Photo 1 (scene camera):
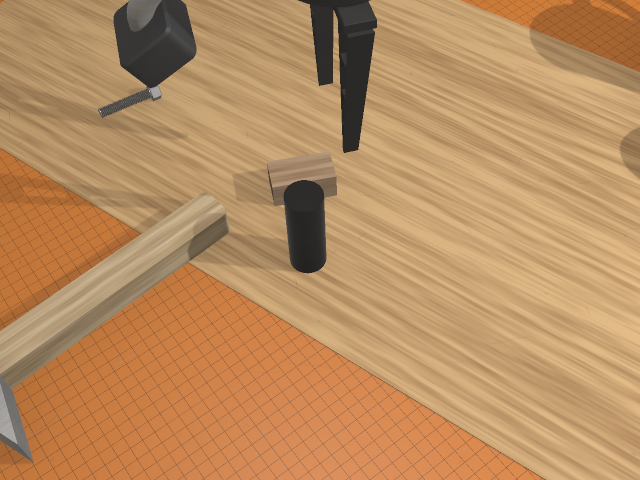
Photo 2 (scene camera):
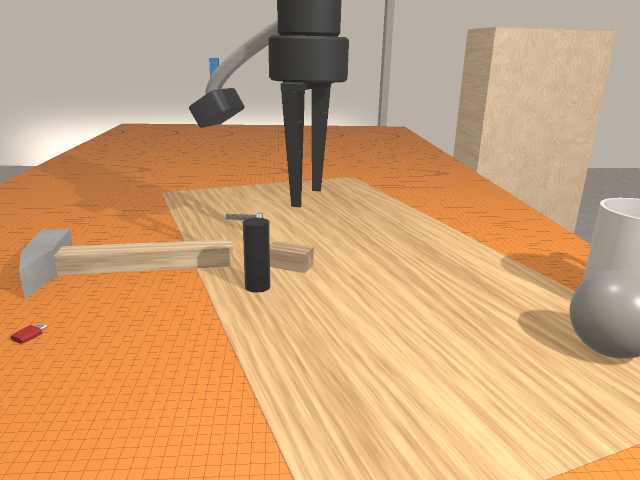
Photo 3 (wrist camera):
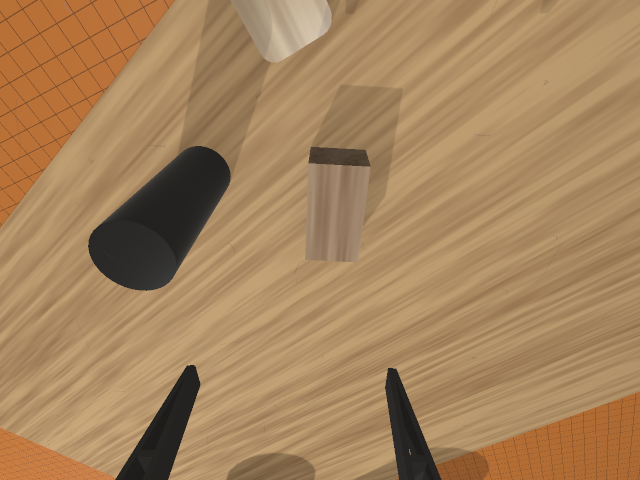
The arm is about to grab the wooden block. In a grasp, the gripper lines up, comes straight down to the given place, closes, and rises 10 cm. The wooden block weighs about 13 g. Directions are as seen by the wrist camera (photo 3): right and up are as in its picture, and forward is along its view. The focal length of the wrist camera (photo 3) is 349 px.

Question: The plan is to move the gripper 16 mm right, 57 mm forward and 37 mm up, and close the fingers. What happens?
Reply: It's held firmly, and lifts cleanly.
